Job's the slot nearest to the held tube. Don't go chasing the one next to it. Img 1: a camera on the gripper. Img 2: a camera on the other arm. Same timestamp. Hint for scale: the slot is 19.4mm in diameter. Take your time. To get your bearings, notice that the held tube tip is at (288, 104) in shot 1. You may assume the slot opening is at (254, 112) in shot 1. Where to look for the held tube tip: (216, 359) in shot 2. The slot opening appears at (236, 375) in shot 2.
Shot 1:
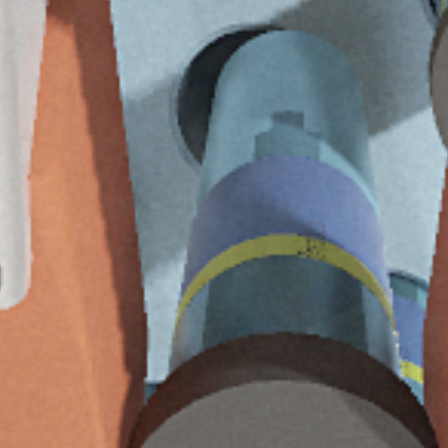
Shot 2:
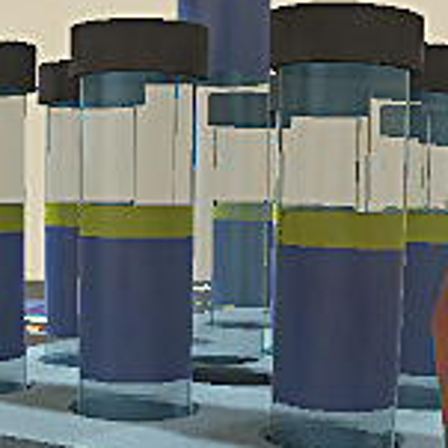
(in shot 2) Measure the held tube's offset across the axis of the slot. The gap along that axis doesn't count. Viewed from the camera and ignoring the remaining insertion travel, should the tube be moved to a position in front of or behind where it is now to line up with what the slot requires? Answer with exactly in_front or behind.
in_front
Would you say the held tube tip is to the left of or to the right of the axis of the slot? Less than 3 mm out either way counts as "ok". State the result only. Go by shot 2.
Left
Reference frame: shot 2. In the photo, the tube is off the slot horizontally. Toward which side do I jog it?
The right side
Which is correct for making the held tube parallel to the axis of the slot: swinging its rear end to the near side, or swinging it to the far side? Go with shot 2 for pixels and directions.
Near side
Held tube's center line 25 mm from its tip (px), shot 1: (287, 164)
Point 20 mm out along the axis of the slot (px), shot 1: (241, 153)
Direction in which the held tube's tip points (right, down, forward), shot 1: [0.00, -0.50, 0.87]
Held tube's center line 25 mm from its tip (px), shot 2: (219, 226)
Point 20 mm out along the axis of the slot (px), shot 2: (238, 268)
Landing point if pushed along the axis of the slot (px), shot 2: (216, 372)
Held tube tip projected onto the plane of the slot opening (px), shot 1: (289, 99)
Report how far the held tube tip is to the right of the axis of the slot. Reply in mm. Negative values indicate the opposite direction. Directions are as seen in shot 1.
4
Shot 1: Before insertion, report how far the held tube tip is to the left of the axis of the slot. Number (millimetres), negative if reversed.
-4
